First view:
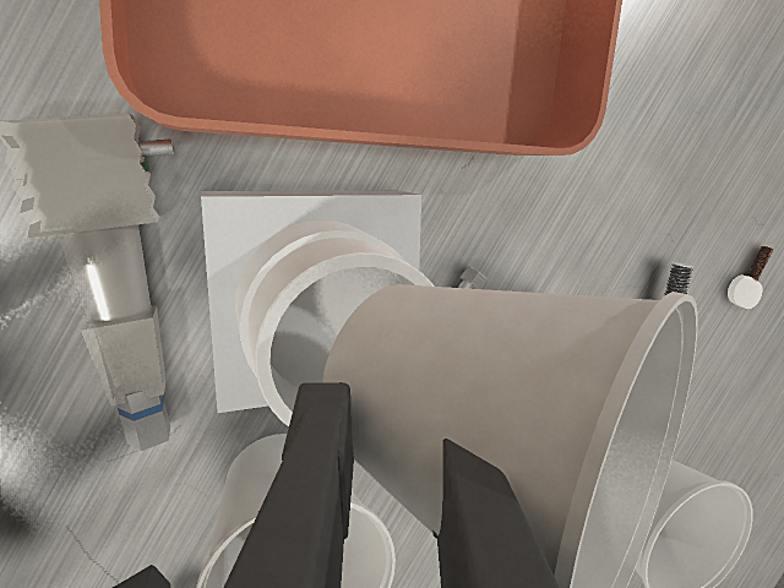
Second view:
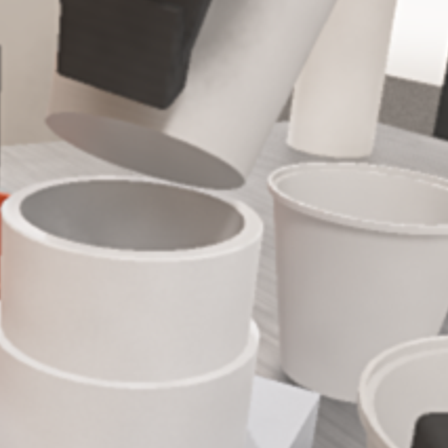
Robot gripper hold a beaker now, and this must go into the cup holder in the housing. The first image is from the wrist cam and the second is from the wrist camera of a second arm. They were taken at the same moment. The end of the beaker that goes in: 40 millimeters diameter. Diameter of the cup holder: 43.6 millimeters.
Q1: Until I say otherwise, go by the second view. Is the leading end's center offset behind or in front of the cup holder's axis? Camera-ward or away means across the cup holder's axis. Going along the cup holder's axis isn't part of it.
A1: behind

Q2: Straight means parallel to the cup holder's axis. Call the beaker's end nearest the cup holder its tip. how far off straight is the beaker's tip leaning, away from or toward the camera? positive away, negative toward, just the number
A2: -27°

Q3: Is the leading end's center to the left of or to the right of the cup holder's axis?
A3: right

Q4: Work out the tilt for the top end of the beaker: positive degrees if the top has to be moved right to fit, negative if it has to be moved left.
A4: -14°

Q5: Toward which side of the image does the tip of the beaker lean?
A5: Left
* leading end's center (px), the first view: (386, 368)
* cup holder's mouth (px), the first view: (359, 352)
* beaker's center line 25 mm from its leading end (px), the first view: (479, 407)
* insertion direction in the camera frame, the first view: [-0.33, -0.24, 0.91]
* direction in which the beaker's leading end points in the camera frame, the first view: [-0.76, -0.21, 0.62]
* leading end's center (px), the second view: (144, 153)
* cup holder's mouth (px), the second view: (132, 211)
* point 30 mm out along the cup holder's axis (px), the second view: (143, 53)
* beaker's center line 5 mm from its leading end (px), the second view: (151, 129)
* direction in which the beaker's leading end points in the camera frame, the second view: [-0.31, 0.95, -0.09]
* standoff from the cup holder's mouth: 10.8 mm
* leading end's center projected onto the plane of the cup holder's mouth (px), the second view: (140, 207)
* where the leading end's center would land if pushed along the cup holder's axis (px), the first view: (372, 352)

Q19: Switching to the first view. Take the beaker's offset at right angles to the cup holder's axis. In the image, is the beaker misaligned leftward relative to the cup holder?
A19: No

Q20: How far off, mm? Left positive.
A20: -3.2 mm
